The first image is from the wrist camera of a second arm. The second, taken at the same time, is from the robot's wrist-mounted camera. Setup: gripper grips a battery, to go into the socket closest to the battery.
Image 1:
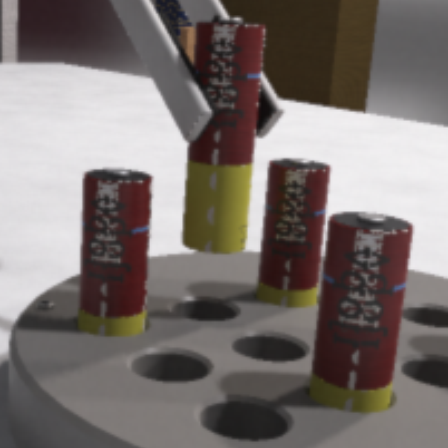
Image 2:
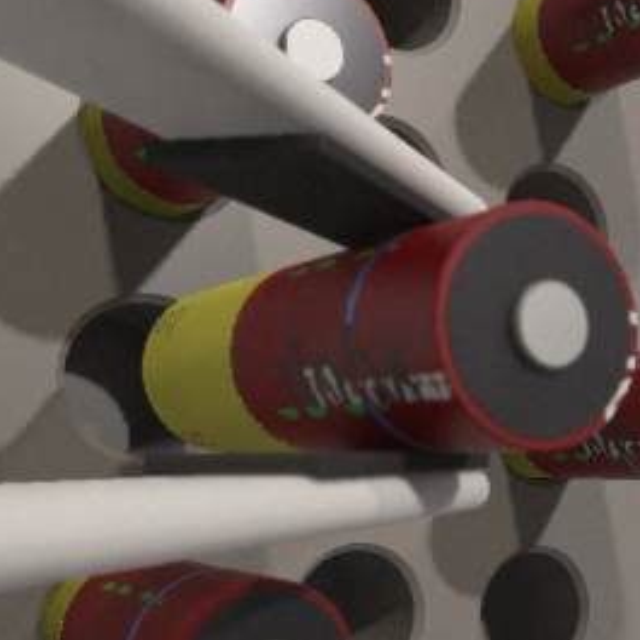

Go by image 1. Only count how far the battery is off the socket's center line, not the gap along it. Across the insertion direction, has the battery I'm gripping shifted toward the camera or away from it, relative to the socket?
It has shifted toward the camera.

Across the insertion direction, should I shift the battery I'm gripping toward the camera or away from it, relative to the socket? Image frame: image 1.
I should shift it away from the camera.

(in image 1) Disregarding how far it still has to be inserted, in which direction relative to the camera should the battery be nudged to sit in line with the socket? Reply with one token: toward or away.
away

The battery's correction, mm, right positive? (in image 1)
-1.5 mm
